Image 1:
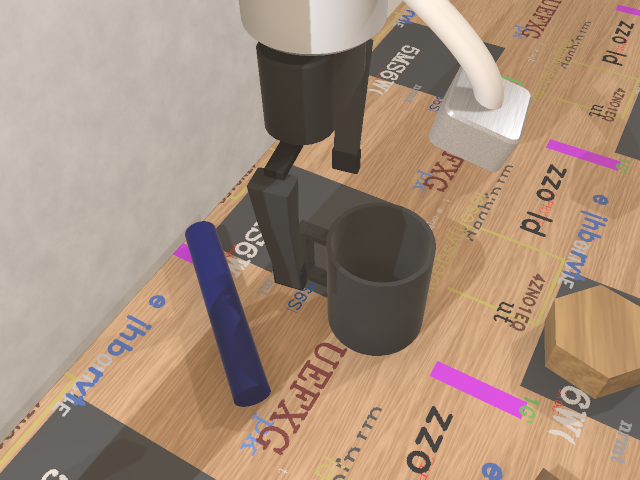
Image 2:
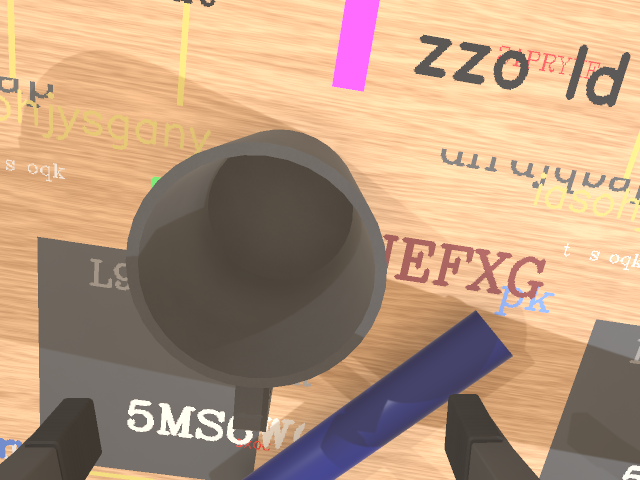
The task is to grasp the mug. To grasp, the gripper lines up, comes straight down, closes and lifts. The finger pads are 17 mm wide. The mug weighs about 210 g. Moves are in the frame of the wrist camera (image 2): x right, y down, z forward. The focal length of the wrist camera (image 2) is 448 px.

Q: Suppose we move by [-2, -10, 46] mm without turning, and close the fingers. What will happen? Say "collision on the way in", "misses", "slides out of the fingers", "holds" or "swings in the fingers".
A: holds

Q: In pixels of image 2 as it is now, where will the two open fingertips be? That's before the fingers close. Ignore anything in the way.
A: [149, 352] and [407, 349]

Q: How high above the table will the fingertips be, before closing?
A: 54 mm

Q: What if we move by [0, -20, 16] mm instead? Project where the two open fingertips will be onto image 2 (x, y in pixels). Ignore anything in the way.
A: [122, 345] and [432, 342]
